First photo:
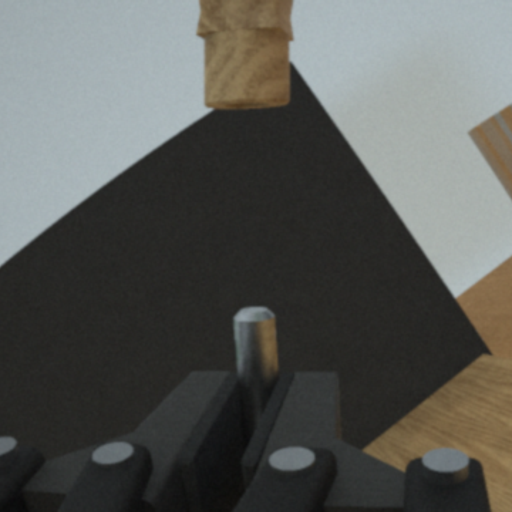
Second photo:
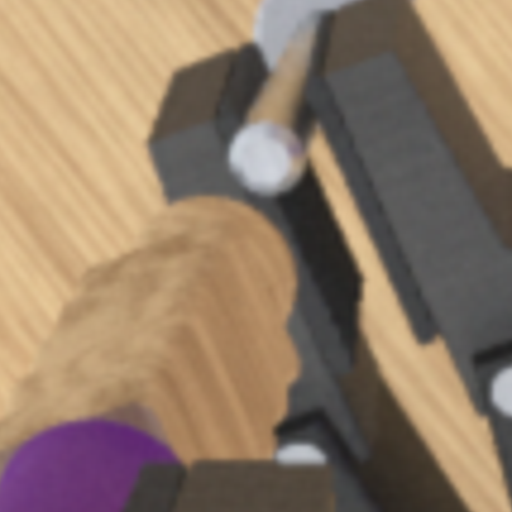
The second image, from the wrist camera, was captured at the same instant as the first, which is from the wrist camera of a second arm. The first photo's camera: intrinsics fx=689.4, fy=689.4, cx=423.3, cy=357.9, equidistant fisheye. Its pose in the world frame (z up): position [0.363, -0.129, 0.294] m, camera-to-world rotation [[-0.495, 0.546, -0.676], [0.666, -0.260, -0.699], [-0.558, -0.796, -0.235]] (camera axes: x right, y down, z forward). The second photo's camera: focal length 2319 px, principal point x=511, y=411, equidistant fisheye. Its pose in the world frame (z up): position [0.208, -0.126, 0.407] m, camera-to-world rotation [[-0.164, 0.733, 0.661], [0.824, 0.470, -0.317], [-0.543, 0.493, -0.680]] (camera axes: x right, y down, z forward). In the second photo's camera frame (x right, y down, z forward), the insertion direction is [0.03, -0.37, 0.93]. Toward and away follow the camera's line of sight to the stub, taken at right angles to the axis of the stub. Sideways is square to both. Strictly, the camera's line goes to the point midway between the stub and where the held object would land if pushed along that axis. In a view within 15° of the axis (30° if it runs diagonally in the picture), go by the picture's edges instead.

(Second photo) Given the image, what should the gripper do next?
It's lined up and straight, so push it straight on.
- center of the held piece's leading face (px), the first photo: x=246, y=105
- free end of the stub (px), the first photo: x=253, y=309
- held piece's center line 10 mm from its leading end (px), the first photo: x=246, y=29
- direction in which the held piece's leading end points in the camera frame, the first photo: [0.00, 0.96, 0.28]
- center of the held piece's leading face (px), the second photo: x=211, y=277
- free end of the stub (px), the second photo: x=265, y=161
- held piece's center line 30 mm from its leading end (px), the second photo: x=125, y=463
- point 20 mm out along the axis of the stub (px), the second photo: x=226, y=244
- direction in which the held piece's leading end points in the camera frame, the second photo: [0.03, -0.37, 0.93]
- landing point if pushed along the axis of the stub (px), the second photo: x=265, y=161
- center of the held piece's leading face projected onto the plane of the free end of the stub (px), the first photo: x=253, y=309
